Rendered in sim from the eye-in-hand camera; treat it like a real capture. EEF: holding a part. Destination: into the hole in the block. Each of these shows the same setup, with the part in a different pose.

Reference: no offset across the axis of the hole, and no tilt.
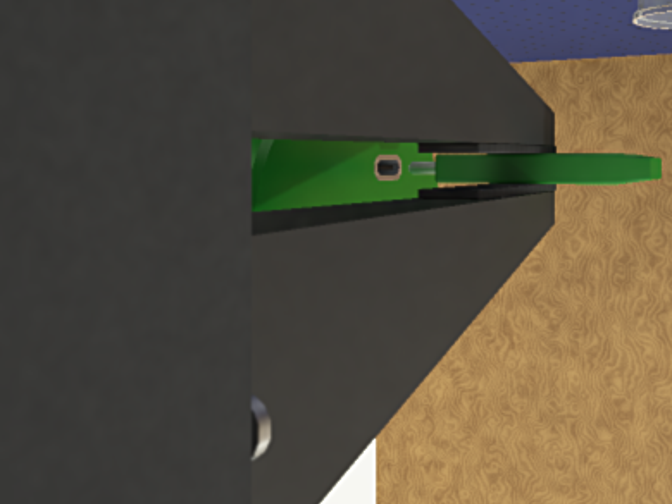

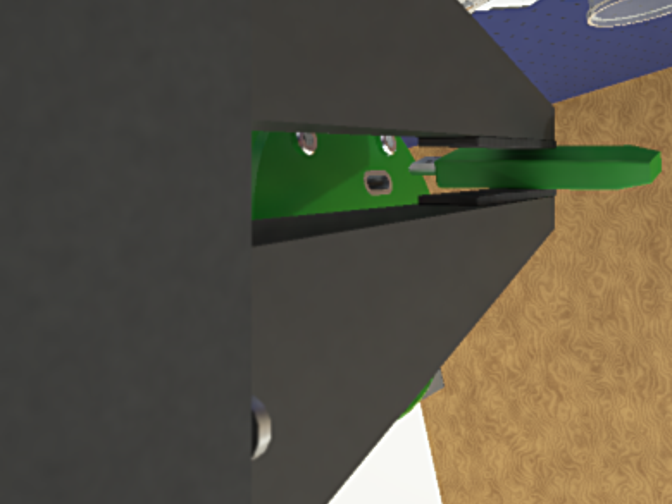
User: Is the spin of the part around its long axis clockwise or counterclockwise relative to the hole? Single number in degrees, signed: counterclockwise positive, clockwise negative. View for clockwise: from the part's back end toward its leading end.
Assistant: 13
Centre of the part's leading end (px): (418, 165)
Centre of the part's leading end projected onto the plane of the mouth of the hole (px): (364, 180)

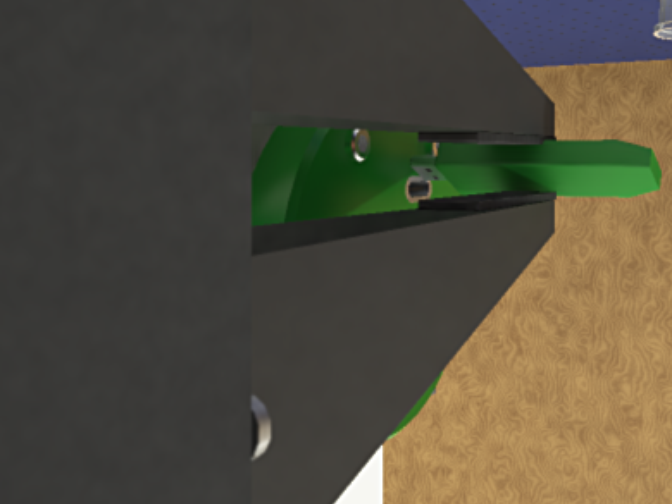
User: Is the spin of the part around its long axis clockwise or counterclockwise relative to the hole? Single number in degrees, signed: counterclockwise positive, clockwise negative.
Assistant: -27
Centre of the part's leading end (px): (418, 168)
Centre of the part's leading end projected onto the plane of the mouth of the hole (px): (417, 168)

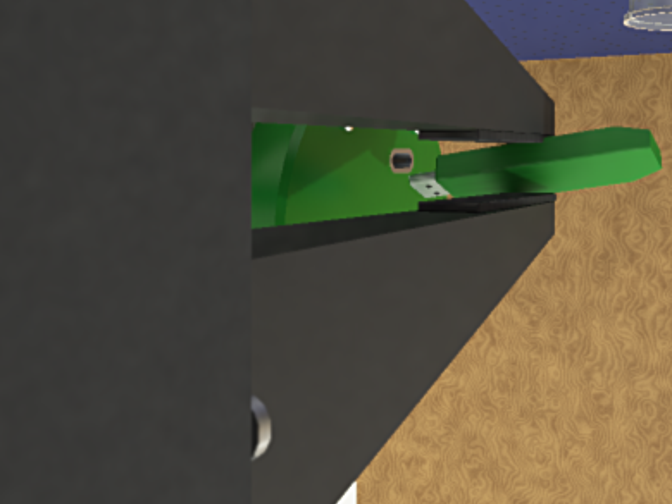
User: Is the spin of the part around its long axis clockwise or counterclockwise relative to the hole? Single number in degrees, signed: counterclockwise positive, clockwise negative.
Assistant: -25
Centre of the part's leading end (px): (418, 186)
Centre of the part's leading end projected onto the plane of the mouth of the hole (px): (378, 186)

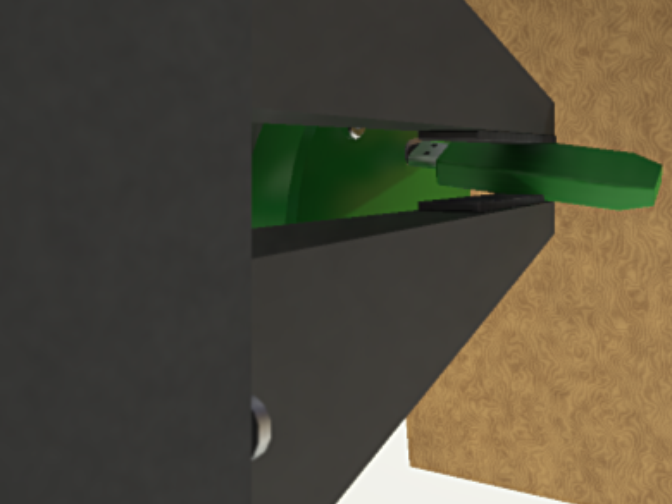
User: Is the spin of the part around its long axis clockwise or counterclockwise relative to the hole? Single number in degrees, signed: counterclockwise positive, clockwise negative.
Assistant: 17
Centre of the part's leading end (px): (415, 152)
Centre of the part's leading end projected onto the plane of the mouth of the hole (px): (413, 152)

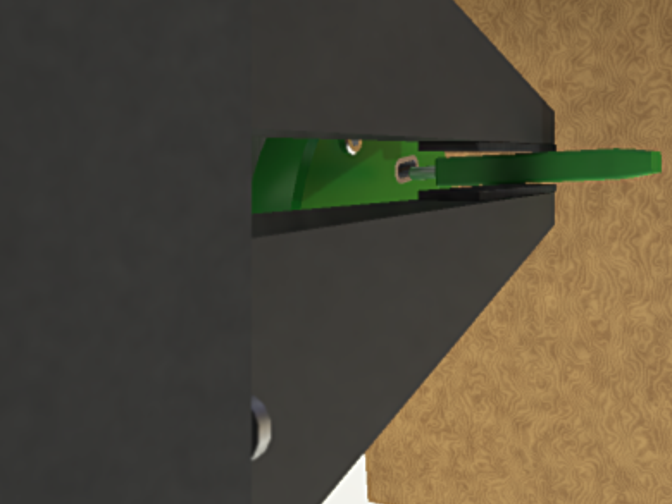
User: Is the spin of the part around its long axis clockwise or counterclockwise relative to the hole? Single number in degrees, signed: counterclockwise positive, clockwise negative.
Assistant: -6
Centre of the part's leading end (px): (417, 173)
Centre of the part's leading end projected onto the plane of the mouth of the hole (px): (392, 173)
